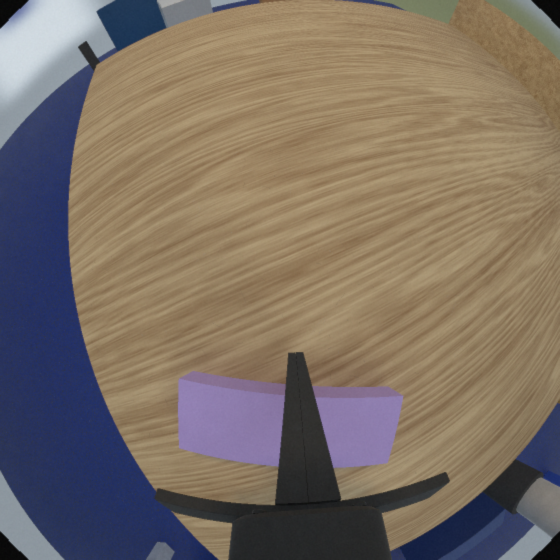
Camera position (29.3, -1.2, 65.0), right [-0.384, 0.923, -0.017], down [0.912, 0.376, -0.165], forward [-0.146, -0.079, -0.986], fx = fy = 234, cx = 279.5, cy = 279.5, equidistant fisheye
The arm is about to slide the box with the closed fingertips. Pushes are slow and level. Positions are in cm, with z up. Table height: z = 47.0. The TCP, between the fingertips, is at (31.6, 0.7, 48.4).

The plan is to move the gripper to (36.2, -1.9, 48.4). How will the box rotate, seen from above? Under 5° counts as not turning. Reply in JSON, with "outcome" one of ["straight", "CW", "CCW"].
{"outcome": "CCW"}

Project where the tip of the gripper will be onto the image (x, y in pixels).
(238, 399)

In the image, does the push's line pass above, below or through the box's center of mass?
Above it

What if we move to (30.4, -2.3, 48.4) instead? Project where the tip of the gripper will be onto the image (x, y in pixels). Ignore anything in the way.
(263, 327)
